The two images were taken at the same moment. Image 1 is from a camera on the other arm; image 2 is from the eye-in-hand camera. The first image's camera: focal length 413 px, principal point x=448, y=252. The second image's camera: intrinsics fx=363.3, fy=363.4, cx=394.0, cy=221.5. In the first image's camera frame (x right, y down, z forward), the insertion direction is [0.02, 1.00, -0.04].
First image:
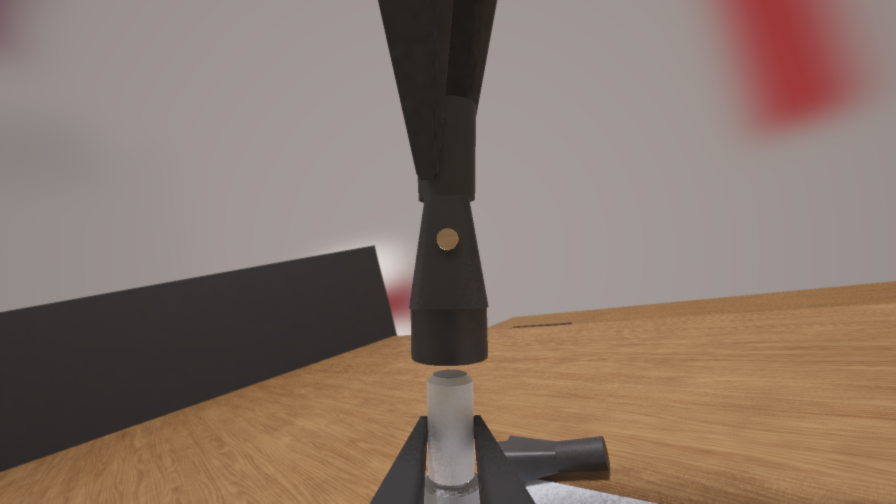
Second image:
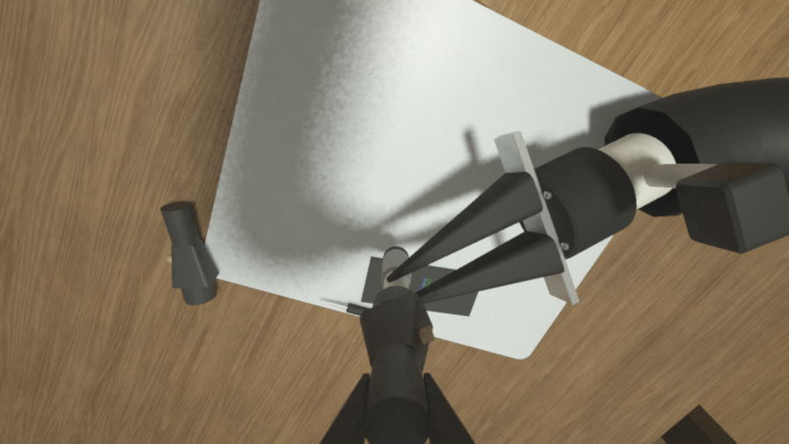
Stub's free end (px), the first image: x=449, y=373
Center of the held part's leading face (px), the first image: x=449, y=357
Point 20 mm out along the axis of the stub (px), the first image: x=448, y=313
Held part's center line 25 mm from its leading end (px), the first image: x=448, y=282
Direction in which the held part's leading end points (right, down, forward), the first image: [0.02, 1.00, -0.04]
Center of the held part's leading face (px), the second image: x=396, y=308
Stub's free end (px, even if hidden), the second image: x=396, y=303
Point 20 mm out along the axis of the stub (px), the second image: x=396, y=320
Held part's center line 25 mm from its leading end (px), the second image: x=396, y=331
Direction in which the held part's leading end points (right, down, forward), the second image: [0.00, -0.20, 0.98]
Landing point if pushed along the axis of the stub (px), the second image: x=396, y=303
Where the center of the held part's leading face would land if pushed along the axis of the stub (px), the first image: x=449, y=373
